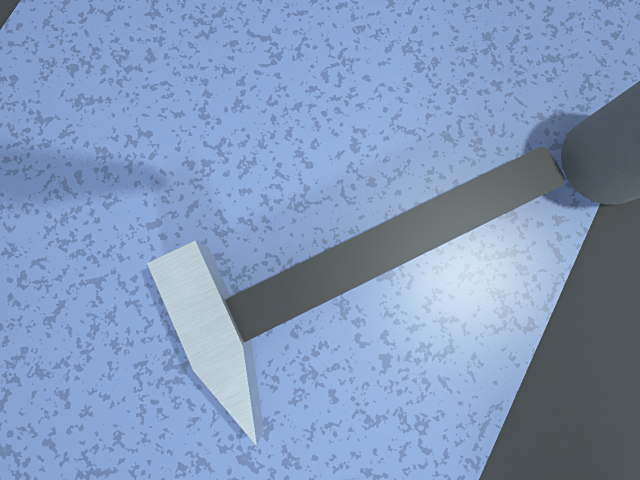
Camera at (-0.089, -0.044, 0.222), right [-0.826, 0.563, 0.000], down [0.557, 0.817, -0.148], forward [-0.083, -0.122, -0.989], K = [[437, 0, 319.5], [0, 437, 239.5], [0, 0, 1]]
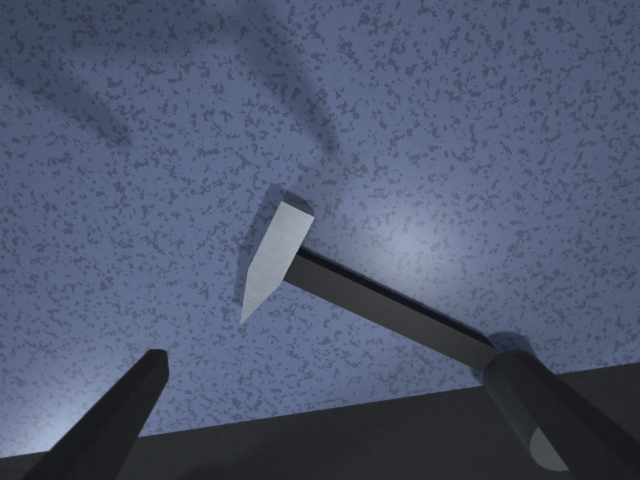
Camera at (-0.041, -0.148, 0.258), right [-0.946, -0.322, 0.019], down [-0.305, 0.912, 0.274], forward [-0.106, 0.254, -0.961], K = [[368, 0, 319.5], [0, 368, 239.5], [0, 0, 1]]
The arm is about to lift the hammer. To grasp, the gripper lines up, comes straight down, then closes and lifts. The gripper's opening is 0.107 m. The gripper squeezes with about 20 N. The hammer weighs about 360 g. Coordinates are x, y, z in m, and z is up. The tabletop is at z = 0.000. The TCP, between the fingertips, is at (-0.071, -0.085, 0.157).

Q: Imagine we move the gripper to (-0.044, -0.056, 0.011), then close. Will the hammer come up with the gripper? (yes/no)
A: yes
